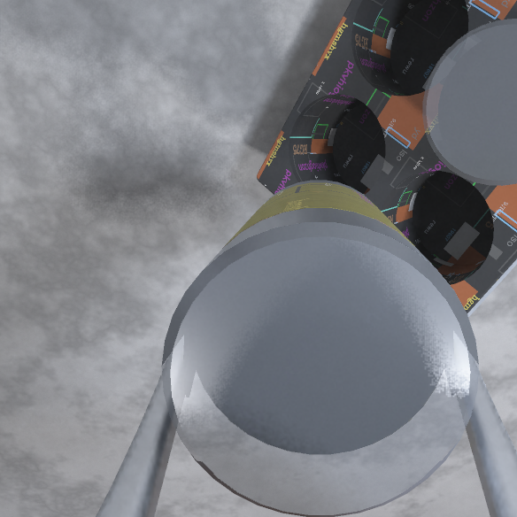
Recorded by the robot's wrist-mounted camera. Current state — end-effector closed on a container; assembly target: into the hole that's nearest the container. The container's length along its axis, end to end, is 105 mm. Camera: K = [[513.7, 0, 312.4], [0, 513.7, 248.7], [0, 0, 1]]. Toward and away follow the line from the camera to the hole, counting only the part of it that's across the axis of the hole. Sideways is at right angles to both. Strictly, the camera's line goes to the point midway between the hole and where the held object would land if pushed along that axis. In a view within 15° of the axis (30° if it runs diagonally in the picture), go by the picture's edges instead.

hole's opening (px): [433, 229]
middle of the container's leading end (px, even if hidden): [318, 252]
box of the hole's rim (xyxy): [378, 170, 493, 285]
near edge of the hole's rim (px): [488, 206]
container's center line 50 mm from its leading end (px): [318, 290]
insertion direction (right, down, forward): [0.50, -0.18, 0.85]
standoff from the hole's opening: 76.9 mm
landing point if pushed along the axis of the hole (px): [395, 223]
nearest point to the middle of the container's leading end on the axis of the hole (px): [366, 262]

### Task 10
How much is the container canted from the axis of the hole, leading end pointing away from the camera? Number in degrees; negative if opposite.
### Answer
27

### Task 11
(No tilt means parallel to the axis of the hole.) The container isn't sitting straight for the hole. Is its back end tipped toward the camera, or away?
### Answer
Toward

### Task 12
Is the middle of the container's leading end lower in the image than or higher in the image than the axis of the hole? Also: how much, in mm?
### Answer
higher, 9.9 mm

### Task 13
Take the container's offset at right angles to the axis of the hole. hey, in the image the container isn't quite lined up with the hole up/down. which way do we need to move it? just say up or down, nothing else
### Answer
down

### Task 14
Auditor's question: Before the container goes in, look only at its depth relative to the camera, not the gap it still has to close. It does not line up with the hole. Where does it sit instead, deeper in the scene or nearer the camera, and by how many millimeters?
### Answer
Deeper in the scene, 16.4 mm

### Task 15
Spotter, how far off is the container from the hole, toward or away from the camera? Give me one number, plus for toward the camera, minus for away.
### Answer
-16.4 mm

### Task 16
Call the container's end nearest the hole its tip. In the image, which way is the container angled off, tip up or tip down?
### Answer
Tip up

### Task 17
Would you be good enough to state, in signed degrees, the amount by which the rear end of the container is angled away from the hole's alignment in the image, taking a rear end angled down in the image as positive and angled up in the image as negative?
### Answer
+12°
